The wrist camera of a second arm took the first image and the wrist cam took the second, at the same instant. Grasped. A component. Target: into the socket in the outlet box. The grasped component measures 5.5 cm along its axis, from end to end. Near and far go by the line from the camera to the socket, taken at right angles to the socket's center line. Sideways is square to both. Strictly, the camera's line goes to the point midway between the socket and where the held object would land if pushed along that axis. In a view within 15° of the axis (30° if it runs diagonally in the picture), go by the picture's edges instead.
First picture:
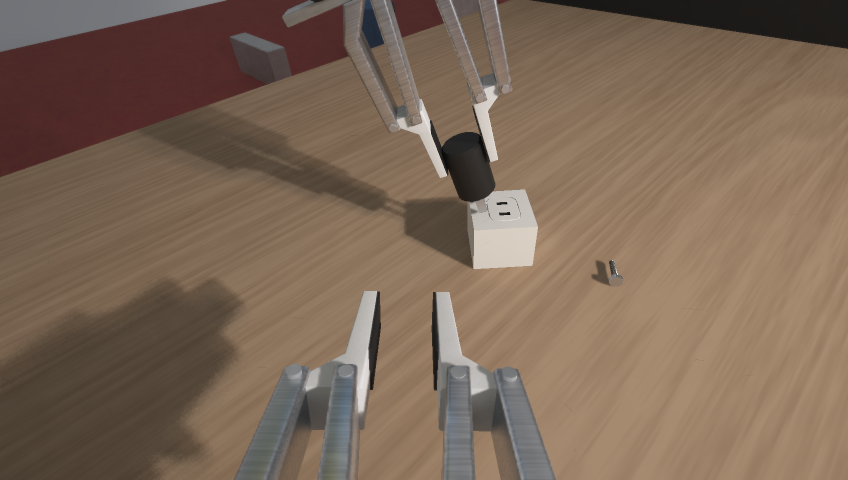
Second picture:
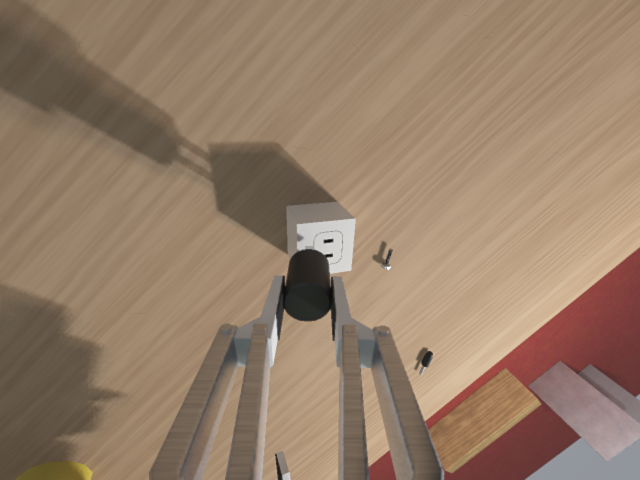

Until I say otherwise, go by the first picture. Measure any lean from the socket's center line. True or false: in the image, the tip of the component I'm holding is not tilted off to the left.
True
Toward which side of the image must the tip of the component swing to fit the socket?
Left
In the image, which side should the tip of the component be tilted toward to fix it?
Left
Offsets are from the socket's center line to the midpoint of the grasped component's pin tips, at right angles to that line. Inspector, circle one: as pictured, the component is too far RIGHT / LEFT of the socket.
Left
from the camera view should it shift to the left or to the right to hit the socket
to the right
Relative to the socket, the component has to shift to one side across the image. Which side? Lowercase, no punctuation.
right
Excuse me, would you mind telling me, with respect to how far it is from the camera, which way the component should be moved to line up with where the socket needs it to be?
Farther from the camera
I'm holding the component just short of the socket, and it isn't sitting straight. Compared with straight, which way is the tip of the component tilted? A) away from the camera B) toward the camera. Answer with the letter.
A
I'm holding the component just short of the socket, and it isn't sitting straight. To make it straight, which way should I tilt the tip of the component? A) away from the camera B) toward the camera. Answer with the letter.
B
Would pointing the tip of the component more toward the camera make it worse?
No
